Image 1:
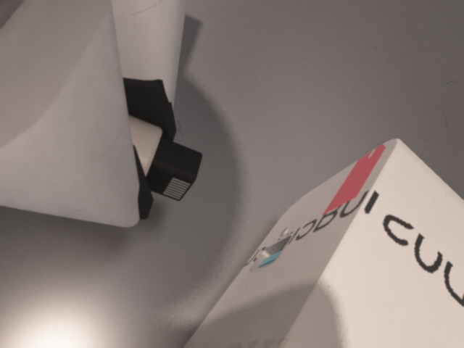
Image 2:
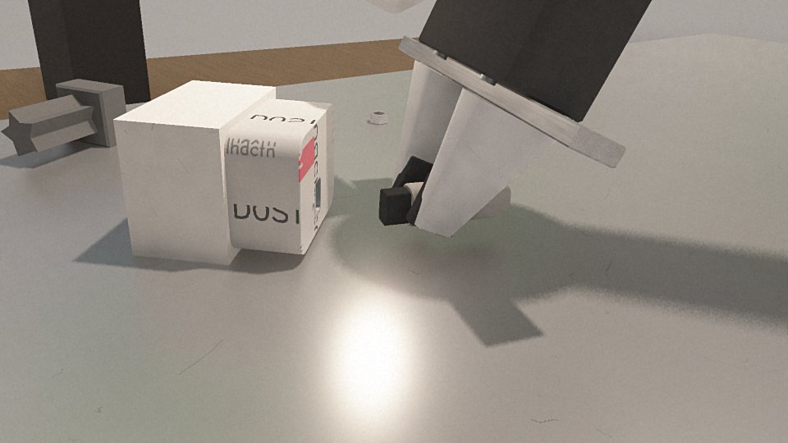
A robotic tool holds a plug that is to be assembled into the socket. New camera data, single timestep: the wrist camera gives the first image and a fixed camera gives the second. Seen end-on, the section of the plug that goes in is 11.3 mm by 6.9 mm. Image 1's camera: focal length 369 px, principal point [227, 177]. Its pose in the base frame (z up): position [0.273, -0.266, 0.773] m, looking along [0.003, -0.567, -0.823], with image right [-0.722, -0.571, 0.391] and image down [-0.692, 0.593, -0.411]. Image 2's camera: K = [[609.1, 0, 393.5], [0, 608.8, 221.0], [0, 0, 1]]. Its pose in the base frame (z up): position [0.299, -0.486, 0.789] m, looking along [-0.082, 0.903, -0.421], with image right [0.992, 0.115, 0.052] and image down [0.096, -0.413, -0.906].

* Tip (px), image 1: [190, 178]
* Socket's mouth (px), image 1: [269, 254]
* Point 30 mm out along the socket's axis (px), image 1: [160, 149]
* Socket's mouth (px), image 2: [317, 196]
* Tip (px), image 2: [382, 207]
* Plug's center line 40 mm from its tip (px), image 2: [490, 197]
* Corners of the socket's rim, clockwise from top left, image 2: [320, 176], [320, 208], [315, 216], [315, 184]
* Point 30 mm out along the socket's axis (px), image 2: [407, 205]
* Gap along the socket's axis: 2.2 cm
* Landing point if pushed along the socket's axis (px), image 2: [317, 201]
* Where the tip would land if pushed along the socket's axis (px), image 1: [268, 252]
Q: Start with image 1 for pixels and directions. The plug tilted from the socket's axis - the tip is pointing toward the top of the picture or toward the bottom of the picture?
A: Up
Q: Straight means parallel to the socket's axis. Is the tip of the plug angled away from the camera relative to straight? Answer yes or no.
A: yes
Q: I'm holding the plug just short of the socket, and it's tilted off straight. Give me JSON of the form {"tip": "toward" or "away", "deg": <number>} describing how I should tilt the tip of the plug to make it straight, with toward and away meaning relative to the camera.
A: {"tip": "toward", "deg": 14}
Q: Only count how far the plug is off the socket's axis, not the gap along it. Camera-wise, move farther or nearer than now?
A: Nearer
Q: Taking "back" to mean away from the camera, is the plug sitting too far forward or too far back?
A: too far back
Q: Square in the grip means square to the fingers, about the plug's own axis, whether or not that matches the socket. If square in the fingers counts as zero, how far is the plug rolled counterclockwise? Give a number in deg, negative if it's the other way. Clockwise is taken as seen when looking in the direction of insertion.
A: 0
